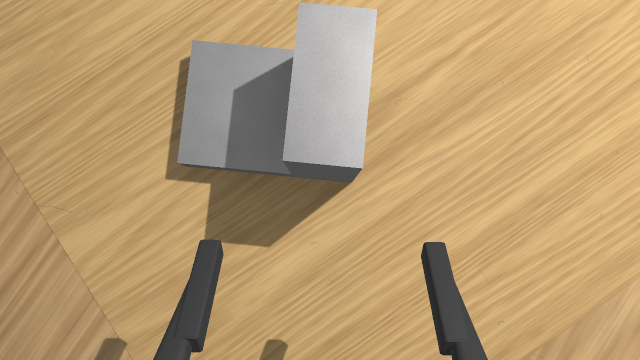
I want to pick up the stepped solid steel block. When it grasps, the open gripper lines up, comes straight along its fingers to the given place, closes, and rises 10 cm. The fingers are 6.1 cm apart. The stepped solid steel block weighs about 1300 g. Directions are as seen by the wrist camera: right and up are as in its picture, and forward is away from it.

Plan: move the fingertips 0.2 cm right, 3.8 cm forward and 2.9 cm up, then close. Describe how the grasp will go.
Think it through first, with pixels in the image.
Open fingertips: (248, 157) and (406, 158)
Their height above the table: 5.4 cm
Way in: clear.
The fingers overlap it by 0.9 cm from their tips.
Width at the pads: 2.9 cm
Once gripped, the pads press on it head-on.
Weight: about 1300 g
Center of mass: (301, 106)
That's more twist than the pads can resist.
Answer: It swings in the fingers, since they grip too far from its center of mass.
